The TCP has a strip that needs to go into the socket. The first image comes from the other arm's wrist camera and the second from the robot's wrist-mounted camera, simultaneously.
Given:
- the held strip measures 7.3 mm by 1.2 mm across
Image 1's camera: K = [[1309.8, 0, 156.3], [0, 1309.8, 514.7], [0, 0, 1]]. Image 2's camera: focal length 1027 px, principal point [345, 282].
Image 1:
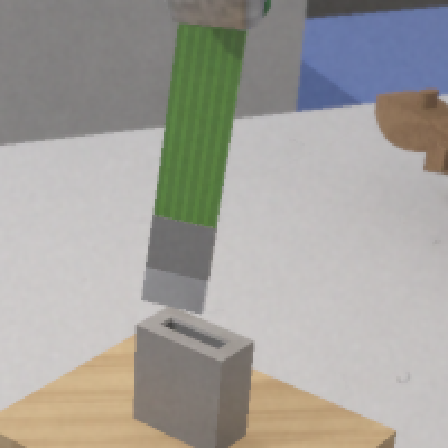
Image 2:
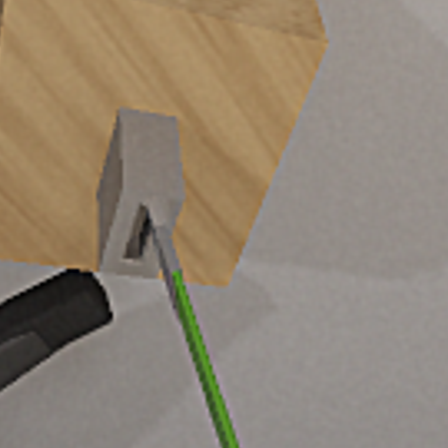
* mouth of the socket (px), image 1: [194, 332]
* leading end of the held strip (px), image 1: [172, 305]
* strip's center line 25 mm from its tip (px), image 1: [204, 82]
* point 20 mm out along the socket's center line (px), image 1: [204, 164]
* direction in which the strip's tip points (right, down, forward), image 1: [-0.13, 0.87, 0.48]
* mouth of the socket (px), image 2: [140, 235]
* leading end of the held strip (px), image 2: [155, 222]
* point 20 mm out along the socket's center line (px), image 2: [149, 390]
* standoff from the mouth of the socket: 1.8 mm
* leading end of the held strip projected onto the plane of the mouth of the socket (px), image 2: [154, 210]
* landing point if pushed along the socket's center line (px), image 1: [172, 319]
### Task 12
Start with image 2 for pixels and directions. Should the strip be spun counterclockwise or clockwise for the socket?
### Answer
Clockwise
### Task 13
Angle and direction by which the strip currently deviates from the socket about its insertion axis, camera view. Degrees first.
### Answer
20° counterclockwise
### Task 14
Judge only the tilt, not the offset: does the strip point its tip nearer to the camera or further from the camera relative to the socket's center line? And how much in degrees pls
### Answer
nearer, 2°
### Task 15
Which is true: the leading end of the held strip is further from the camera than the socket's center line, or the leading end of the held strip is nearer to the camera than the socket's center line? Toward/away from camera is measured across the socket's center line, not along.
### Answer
nearer
